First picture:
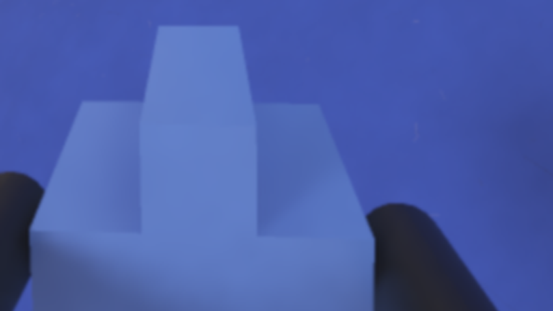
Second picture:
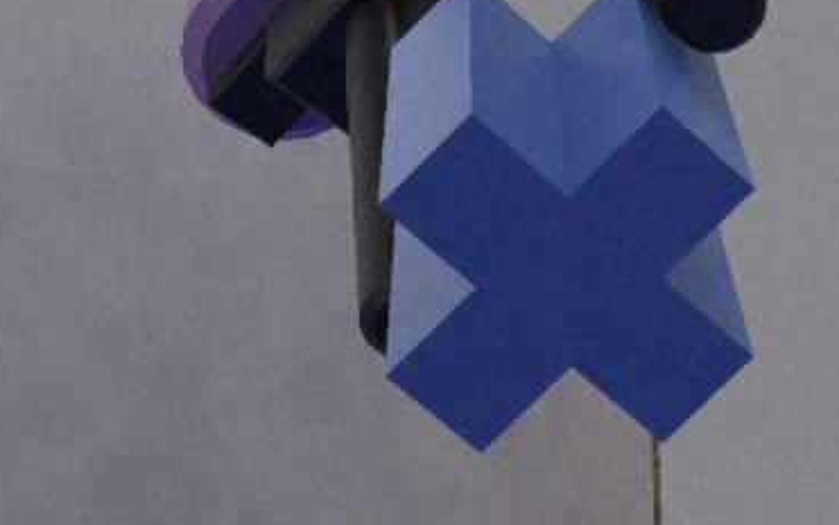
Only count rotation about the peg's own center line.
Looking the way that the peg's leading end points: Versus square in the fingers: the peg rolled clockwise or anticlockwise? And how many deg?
3° anticlockwise
